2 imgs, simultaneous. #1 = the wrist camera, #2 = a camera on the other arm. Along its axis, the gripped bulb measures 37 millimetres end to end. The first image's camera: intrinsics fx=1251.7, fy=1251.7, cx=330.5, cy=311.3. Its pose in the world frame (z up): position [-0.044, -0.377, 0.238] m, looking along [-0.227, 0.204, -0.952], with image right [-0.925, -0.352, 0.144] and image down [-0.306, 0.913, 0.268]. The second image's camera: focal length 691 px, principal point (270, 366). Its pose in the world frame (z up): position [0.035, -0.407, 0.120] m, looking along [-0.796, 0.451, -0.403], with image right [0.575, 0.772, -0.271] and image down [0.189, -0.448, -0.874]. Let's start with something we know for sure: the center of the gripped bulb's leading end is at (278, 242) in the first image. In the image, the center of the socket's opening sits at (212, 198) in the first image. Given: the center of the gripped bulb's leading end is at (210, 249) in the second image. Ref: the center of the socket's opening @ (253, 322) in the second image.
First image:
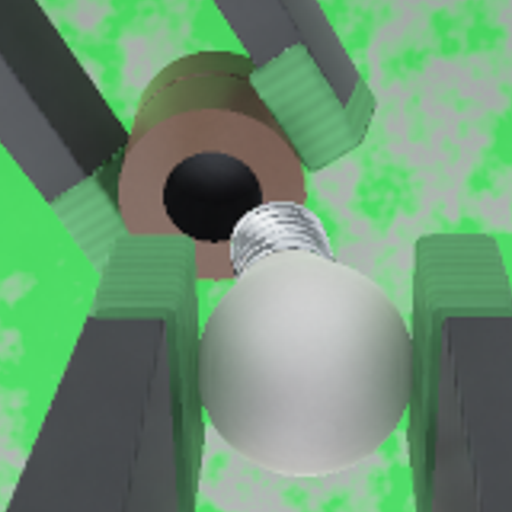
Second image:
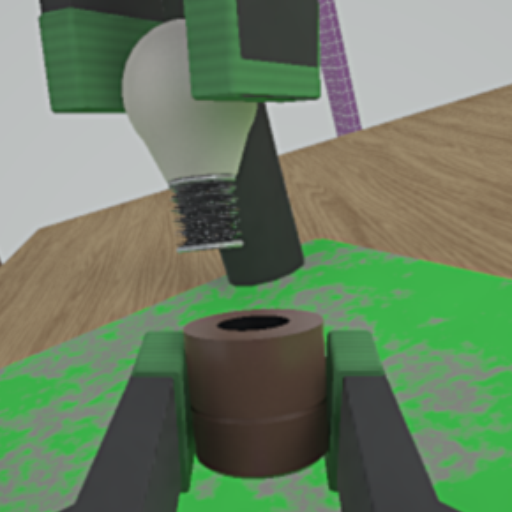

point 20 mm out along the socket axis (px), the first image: (207, 270)
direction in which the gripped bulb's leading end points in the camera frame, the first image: [-0.14, -0.54, 0.83]
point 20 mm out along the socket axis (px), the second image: (244, 203)
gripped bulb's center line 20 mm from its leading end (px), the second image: (195, 129)
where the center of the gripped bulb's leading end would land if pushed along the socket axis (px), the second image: (216, 319)
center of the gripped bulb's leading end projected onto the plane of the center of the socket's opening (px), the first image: (277, 199)

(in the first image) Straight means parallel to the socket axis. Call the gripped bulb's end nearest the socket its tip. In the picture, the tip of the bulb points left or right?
left

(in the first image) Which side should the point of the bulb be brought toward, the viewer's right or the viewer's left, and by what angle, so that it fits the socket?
The viewer's right, 6°

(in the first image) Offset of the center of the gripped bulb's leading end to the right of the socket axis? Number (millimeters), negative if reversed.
8.2

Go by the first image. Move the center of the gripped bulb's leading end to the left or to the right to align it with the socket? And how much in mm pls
8.2 mm left

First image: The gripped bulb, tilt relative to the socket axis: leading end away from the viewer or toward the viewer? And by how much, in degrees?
3° toward

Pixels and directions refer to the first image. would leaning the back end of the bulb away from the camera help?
no

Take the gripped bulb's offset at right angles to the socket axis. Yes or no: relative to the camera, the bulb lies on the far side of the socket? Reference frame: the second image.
Yes

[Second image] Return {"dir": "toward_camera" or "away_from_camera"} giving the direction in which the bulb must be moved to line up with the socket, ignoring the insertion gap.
{"dir": "toward_camera"}

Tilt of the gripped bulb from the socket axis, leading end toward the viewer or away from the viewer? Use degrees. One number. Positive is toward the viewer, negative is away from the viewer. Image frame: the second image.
6

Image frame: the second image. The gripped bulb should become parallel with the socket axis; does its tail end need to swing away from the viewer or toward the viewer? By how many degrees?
6° toward
